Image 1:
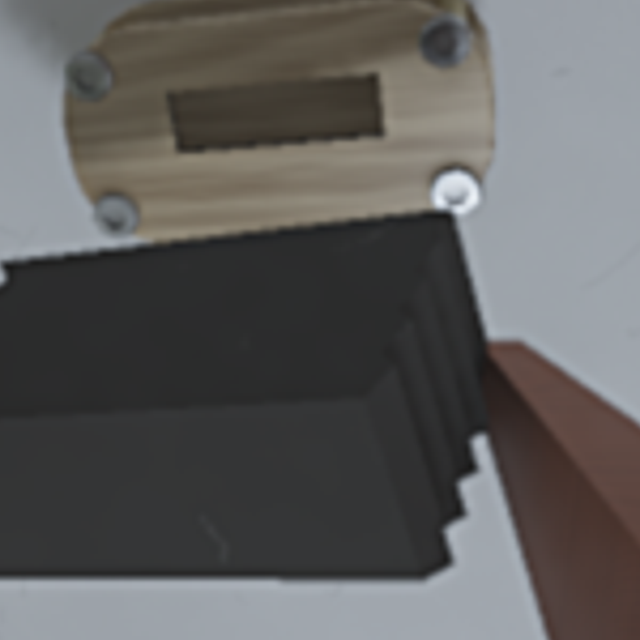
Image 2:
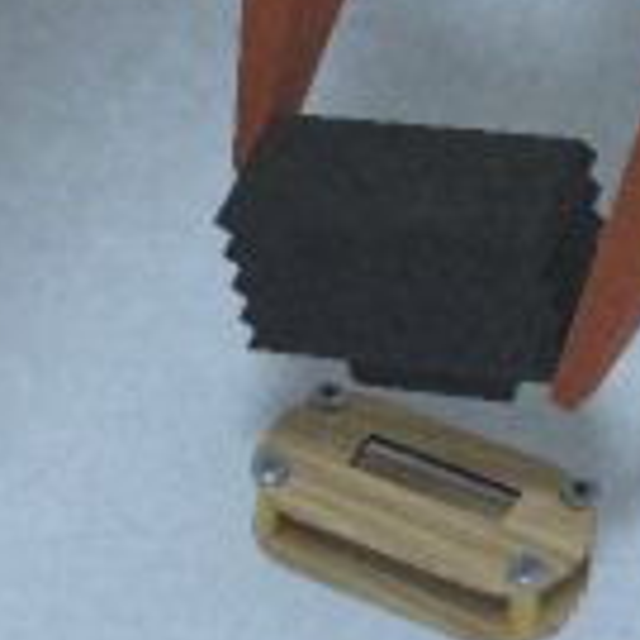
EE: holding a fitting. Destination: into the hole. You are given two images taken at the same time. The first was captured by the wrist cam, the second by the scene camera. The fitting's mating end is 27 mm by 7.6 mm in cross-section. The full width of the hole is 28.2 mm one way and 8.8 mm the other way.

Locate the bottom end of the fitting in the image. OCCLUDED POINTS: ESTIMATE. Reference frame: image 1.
[273, 260]

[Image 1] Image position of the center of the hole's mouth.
[275, 114]

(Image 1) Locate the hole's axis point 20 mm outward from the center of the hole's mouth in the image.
[252, 173]

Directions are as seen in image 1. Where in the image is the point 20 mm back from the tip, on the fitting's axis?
[218, 364]

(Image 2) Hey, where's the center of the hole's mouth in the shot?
[434, 478]

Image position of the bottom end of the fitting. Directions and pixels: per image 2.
[440, 377]

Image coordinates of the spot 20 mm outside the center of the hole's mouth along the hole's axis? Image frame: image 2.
[442, 386]

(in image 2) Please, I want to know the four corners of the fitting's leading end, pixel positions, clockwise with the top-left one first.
[371, 352], [525, 370], [511, 403], [356, 384]

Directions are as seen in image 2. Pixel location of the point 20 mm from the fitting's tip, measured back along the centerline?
[422, 280]

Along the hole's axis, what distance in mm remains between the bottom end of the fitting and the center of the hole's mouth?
28.8 mm

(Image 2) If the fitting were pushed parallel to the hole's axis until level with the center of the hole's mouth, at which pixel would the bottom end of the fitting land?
[429, 512]

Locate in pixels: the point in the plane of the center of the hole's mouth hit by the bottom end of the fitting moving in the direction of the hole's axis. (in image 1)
[303, 166]

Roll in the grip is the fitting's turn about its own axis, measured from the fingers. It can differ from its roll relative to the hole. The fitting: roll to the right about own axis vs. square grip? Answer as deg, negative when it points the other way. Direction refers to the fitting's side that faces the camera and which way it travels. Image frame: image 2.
21

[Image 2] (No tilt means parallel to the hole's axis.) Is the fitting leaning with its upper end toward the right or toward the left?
Its upper end is leaning toward the left.

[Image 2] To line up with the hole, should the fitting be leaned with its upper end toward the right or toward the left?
Its upper end should be leaned toward the right.

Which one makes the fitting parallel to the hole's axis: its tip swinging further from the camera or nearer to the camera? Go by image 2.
Nearer

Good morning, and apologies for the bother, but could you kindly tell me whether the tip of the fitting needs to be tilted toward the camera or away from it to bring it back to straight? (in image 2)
Toward

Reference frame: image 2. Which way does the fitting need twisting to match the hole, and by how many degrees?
Clockwise, 8°

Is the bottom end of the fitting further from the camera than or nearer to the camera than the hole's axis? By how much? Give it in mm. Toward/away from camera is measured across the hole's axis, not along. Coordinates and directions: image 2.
8.0 mm nearer

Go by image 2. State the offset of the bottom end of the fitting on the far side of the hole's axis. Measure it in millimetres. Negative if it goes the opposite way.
-8.0

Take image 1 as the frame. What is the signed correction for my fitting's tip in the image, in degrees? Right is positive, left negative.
-6°

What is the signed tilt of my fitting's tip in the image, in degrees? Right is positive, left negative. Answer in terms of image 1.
6°

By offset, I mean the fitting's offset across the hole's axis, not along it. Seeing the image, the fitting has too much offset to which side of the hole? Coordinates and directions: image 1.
The right
